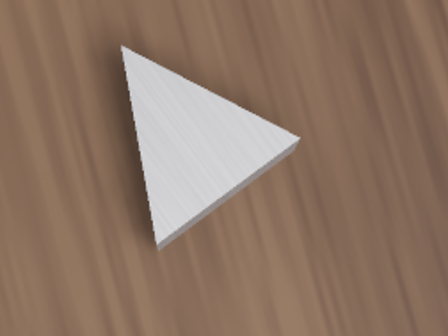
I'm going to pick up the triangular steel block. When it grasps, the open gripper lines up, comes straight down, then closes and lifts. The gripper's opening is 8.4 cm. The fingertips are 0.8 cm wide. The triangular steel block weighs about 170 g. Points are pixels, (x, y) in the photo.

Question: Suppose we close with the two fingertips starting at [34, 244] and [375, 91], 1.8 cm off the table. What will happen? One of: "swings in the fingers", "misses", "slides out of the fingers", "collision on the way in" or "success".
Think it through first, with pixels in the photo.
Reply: Way in: clear.
The fingers overlap it by 1.0 cm from their tips.
Width at the pads: 3.6 cm
Once gripped, the pads press on it about 10° from head-on.
Weight: about 170 g
Center of mass: [192, 148], 0.7 cm horizontally from the middle of where it's gripped
The pads can hold that.
Answer: success
